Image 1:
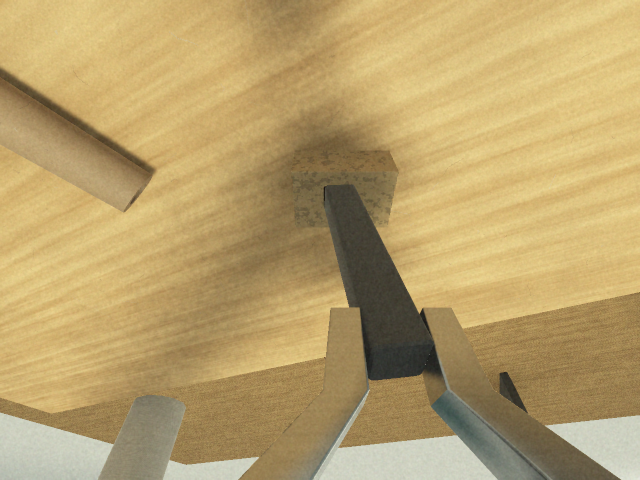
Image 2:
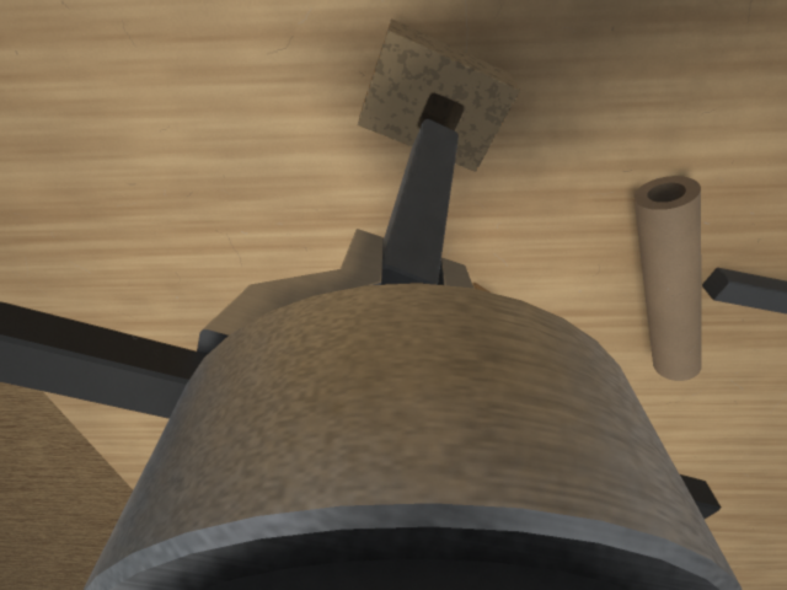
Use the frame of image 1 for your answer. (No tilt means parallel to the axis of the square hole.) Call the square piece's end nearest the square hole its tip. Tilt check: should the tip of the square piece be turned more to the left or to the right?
right
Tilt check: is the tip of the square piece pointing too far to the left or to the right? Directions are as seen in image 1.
left
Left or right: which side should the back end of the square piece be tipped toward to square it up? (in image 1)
Left
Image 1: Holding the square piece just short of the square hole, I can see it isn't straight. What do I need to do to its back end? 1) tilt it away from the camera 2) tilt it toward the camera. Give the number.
1
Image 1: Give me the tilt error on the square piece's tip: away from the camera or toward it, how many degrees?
Away from the camera, 5°
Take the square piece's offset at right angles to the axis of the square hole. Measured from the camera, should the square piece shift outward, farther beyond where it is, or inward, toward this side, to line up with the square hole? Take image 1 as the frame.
Outward
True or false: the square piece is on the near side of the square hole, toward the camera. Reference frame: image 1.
True
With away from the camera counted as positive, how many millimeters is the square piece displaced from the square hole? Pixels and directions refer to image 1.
-6.0 mm
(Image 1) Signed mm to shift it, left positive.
0.8 mm
